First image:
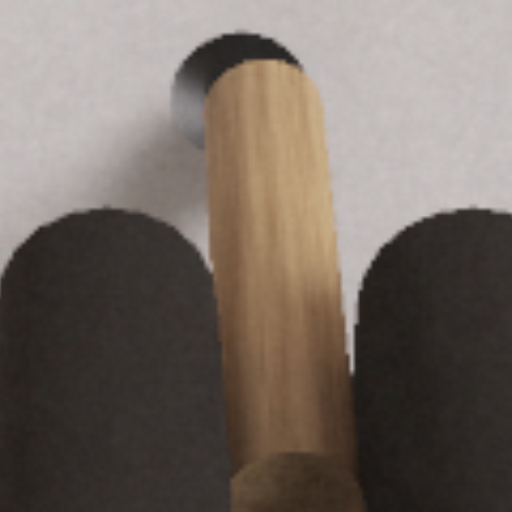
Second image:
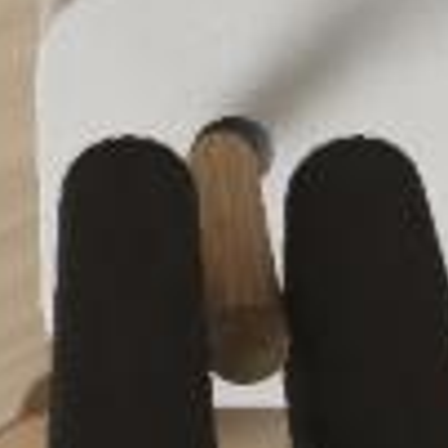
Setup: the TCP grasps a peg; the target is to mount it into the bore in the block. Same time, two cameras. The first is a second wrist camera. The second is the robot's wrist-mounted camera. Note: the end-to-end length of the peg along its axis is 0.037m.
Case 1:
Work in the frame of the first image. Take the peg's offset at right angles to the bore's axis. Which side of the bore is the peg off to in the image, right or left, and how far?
Right, 1 mm
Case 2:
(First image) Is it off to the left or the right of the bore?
right
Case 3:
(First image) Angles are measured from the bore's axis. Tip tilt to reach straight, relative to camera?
6° away from the camera.
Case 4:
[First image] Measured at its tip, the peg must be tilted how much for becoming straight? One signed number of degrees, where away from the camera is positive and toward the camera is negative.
+6°
